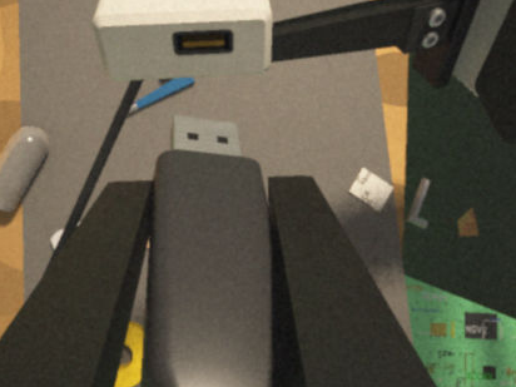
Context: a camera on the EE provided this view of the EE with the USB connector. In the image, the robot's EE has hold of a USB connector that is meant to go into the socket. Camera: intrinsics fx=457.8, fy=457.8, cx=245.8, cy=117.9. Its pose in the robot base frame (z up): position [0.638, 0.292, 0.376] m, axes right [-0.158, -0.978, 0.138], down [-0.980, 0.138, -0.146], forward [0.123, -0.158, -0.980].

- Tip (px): [203, 127]
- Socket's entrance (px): [203, 42]
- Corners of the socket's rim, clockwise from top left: [175, 35], [229, 32], [230, 49], [177, 52]
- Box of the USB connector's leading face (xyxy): [170, 114, 237, 140]
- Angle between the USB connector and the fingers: 15.1 degrees
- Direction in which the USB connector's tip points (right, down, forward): [-0.12, -0.61, 0.79]
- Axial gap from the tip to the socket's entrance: 28 mm
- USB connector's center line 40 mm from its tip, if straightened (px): [205, 353]
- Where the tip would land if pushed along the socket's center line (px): [203, 42]

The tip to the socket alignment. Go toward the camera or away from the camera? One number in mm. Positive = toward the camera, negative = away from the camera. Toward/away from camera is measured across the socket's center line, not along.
0

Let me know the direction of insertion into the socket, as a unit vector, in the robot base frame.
[0.78, -0.14, -0.62]

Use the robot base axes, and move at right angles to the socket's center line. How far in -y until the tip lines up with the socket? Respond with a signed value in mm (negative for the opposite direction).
0

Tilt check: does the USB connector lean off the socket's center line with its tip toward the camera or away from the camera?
Away

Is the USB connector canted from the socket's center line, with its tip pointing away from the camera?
Yes

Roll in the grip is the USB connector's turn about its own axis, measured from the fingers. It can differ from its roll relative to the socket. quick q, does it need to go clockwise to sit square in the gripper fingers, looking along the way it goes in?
no

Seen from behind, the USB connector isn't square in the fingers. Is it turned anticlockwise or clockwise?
clockwise

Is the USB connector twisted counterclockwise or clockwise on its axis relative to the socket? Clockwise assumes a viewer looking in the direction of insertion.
Clockwise

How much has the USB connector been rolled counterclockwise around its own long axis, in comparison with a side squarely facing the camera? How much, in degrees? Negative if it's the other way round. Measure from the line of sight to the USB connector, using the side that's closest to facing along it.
-14.4

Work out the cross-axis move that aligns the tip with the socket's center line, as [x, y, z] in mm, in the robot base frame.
[0.1, 0.0, 0.1]

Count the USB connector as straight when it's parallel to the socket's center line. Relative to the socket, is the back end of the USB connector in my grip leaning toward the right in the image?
Yes
